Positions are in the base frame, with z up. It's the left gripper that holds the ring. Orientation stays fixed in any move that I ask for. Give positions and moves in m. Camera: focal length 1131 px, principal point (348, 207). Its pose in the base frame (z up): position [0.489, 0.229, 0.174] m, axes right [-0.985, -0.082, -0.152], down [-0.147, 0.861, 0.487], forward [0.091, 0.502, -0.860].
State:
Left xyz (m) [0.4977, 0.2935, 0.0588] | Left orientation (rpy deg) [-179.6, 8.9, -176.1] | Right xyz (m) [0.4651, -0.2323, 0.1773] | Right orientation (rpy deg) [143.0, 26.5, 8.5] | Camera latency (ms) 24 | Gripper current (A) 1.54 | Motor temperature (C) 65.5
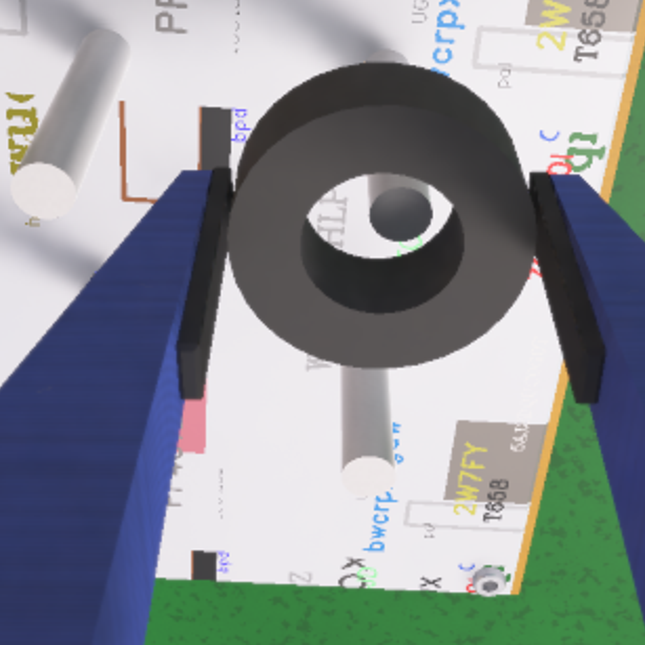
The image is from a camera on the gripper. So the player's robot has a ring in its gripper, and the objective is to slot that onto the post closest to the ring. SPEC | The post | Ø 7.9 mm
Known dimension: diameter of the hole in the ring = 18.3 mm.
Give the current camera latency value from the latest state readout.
24 ms
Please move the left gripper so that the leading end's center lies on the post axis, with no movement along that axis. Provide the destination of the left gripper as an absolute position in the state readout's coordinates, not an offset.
[0.4945, 0.2975, 0.0583]
